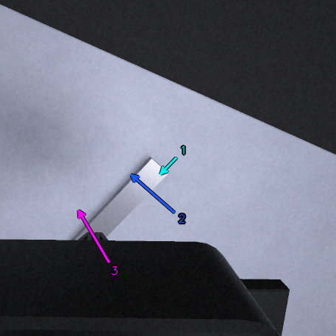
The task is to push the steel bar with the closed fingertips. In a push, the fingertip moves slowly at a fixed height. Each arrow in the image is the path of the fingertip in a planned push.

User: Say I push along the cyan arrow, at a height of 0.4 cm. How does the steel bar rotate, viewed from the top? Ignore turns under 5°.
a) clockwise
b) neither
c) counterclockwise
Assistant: b
